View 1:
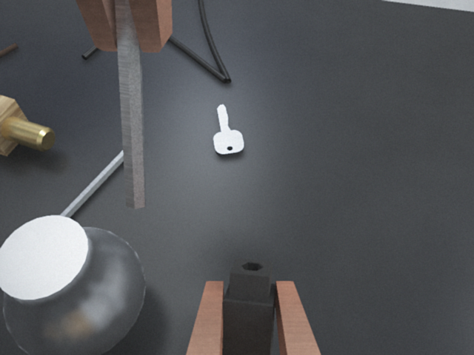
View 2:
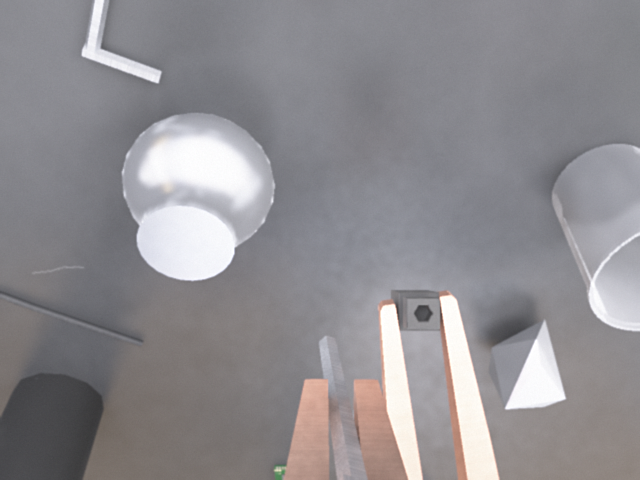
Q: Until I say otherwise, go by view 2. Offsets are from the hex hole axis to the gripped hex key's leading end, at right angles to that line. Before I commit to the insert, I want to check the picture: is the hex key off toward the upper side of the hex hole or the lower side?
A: It's off toward the lower side in the picture.

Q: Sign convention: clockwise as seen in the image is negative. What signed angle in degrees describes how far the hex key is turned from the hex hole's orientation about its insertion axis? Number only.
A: -17

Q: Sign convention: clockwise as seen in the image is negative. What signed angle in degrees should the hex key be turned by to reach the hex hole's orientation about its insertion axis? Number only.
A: 17

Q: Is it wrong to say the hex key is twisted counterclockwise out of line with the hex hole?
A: Yes

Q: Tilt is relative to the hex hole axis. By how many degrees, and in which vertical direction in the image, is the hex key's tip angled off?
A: 11° up

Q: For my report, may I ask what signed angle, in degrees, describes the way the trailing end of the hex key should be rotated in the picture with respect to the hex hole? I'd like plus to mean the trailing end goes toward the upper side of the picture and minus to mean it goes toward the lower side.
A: +11°

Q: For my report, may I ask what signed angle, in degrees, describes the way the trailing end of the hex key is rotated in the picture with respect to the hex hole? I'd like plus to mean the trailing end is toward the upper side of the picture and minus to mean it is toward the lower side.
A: -11°

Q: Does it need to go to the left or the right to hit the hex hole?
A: right

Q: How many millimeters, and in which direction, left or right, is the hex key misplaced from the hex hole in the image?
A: 30.9 mm, left

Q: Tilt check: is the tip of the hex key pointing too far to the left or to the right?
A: left
